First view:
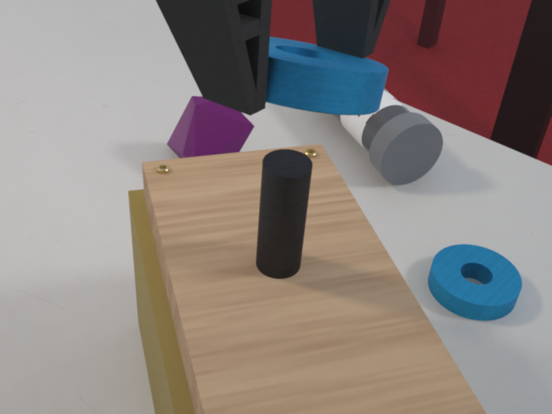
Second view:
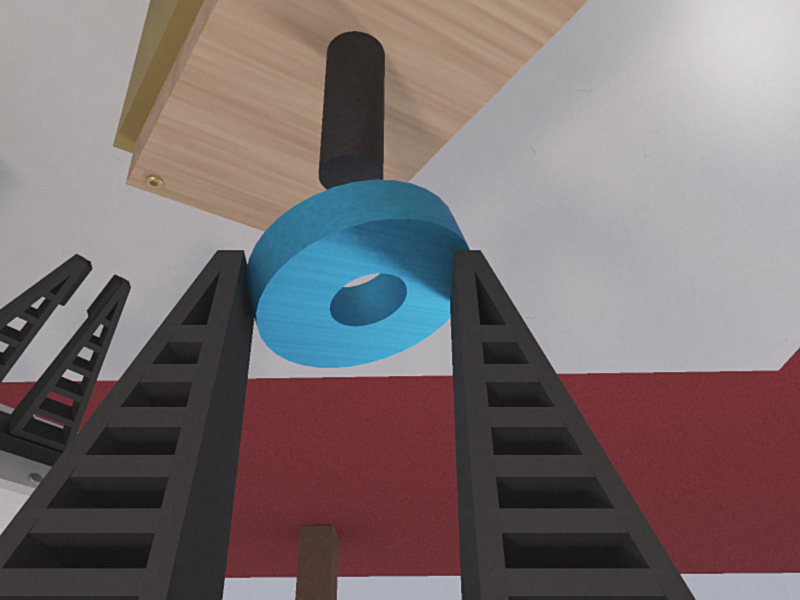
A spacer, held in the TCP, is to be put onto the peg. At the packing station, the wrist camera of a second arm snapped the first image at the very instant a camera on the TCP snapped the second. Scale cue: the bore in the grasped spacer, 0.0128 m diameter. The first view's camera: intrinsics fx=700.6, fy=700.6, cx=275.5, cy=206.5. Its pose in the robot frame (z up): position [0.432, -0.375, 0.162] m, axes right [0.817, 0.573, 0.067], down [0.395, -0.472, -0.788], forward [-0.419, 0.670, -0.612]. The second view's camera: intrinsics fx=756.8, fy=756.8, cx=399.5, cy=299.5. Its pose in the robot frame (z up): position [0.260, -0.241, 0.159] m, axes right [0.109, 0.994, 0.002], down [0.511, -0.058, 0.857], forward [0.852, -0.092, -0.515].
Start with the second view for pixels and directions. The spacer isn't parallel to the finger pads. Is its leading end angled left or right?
Left

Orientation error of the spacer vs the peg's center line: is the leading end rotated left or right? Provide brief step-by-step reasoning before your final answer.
Leading end at [354, 261]
10 mm back along its center line: [371, 307]
If it were straight, that would be at [352, 313]
The difference has a component of 18.5 px right
At about 6.34 px/mm, that's 18.5 / 6.34 = 2.9 mm
Its back end leans asin(2.9 / 10) = 17° that way, so its leading end points left
=> Left

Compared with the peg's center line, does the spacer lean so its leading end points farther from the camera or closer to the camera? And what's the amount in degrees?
Farther, 8°

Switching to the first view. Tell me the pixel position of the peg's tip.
[287, 162]

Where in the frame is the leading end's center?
[297, 92]

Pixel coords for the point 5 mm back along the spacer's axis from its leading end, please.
[301, 69]

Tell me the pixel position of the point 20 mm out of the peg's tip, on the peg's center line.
[294, 85]

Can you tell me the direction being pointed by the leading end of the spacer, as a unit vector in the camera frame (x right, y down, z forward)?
[-0.18, 0.92, 0.34]

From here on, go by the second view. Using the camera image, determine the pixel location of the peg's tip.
[350, 177]

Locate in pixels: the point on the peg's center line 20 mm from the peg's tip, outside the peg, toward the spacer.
[347, 271]

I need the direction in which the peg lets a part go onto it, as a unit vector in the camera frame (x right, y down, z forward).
[0.00, -0.86, 0.51]

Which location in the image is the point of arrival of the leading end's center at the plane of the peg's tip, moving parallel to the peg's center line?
[357, 177]

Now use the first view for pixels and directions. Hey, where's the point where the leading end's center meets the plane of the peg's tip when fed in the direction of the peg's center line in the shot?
[290, 161]

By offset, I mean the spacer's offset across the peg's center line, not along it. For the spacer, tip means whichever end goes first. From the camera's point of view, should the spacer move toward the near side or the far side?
Toward the near side.

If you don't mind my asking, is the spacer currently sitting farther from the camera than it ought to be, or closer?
farther
